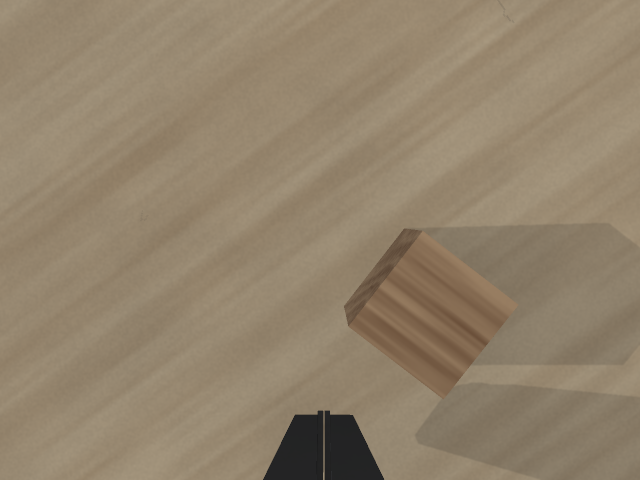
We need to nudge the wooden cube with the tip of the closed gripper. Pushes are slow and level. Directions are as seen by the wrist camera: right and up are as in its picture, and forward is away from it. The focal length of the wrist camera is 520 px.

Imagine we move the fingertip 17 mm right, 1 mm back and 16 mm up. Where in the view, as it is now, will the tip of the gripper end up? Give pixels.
(416, 352)

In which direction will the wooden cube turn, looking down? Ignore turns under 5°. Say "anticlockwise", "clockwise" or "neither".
anticlockwise
